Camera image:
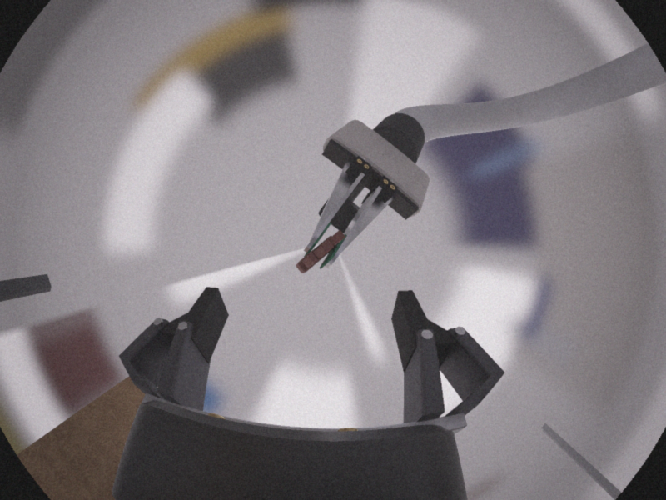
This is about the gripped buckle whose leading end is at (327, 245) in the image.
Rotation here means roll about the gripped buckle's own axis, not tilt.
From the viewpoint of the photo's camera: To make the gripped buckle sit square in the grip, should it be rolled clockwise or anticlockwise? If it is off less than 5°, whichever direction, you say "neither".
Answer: Anticlockwise

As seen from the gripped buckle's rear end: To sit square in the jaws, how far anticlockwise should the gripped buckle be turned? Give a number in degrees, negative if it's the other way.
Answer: -14.0
